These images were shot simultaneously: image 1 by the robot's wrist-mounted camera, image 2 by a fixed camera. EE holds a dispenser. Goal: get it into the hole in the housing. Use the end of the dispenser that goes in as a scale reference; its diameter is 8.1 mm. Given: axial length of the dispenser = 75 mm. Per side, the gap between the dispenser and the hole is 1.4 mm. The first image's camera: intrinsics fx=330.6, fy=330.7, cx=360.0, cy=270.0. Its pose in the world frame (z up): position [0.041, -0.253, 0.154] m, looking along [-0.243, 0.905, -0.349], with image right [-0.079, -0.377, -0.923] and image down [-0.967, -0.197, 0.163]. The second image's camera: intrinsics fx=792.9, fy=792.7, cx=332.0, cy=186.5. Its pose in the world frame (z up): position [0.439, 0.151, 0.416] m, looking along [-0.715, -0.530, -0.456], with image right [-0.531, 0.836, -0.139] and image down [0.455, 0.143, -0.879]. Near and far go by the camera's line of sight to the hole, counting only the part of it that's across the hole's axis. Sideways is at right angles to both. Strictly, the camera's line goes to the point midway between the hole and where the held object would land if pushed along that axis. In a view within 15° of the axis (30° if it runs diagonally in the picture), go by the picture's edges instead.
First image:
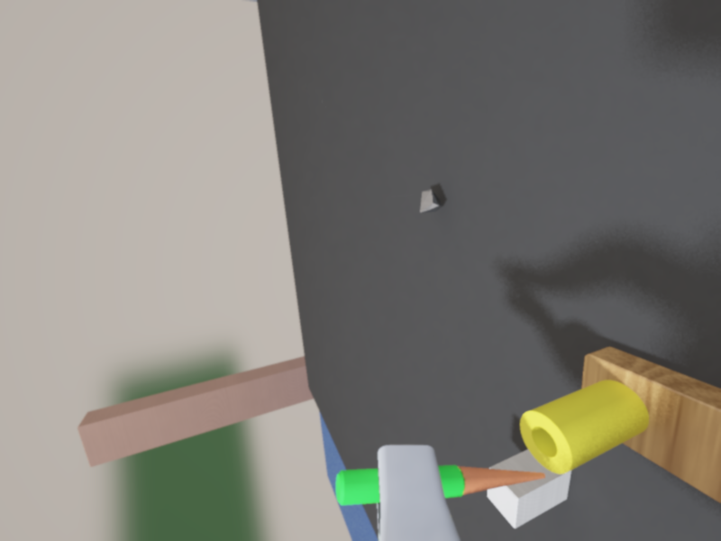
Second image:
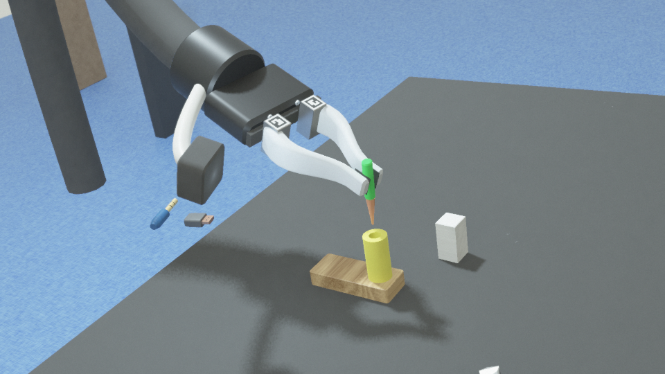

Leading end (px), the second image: (372, 224)
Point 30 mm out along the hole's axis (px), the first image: (480, 471)
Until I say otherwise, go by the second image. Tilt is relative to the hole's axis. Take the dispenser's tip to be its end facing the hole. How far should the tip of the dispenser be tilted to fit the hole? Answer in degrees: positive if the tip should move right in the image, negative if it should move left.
+2°
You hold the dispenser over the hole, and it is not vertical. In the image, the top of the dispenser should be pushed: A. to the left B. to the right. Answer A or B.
A
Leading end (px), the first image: (543, 475)
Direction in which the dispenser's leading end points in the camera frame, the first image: [0.97, 0.09, 0.23]
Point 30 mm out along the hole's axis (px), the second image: (370, 205)
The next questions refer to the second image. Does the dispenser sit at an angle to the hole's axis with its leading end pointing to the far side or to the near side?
Far side
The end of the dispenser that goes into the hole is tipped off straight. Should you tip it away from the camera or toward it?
toward
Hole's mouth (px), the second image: (374, 235)
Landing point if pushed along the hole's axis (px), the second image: (373, 230)
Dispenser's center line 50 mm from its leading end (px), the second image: (368, 183)
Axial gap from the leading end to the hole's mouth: 6.2 mm
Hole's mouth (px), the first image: (543, 441)
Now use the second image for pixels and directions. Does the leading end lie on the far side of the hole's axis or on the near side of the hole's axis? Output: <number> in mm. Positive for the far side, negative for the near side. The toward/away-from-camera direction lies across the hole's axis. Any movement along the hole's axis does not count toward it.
9.3
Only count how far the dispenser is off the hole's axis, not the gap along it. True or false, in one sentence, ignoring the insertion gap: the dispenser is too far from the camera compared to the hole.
True, it is too far from the camera.
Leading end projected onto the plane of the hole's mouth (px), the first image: (556, 468)
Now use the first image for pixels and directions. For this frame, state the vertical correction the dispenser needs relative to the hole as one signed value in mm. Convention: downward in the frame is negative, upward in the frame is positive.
+8.8 mm
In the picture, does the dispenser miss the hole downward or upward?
It misses downward in the picture.
